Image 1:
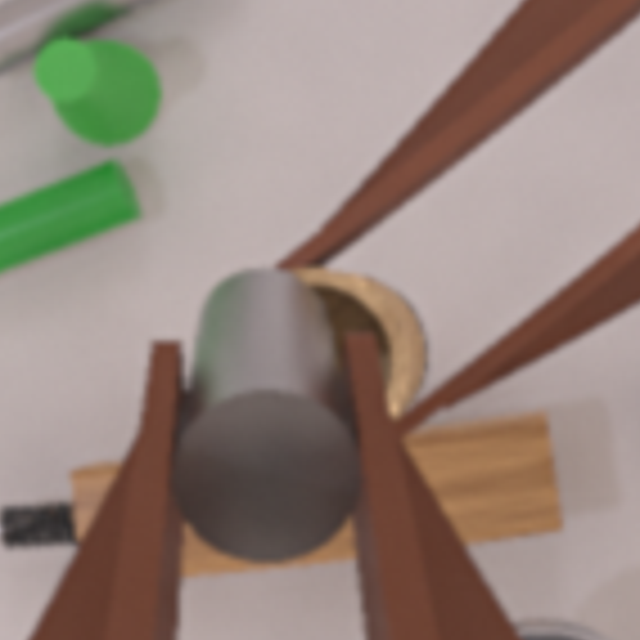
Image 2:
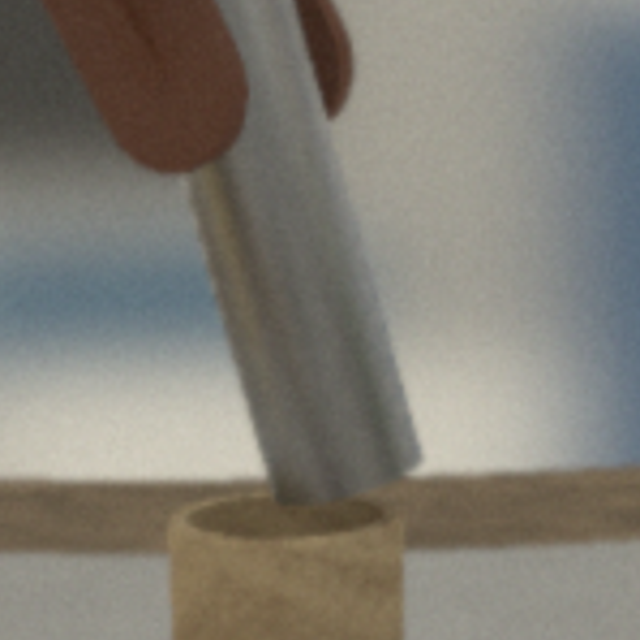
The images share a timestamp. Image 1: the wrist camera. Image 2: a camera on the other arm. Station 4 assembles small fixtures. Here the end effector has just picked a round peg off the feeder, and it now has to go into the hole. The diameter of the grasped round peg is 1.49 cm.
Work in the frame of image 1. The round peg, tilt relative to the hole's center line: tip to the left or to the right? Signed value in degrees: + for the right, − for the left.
-10

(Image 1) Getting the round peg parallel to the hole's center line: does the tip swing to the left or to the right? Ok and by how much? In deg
right, 10°

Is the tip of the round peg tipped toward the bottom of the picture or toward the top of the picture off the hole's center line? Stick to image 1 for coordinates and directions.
up

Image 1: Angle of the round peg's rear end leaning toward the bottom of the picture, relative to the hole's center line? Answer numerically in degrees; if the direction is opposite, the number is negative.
11

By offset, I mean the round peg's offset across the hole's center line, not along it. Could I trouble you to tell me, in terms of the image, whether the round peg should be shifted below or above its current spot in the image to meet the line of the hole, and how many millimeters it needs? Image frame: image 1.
Below, 3.9 mm

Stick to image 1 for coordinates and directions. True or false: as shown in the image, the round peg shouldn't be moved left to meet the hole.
True

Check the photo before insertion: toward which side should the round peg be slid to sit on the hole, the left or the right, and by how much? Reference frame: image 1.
The right, 5.1 mm
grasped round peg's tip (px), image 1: [262, 330]
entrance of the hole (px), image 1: [311, 362]
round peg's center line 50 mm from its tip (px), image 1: [265, 442]
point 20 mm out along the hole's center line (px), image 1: [284, 368]
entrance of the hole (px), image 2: [285, 515]
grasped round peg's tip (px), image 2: [348, 478]
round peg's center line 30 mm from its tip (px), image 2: [262, 179]
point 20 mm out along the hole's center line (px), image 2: [279, 308]
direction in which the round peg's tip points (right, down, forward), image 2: [0.27, 0.96, -0.06]
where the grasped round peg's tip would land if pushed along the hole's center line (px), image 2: [349, 510]
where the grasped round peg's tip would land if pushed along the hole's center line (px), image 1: [267, 330]

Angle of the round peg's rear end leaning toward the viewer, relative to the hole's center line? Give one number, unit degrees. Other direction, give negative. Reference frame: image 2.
1
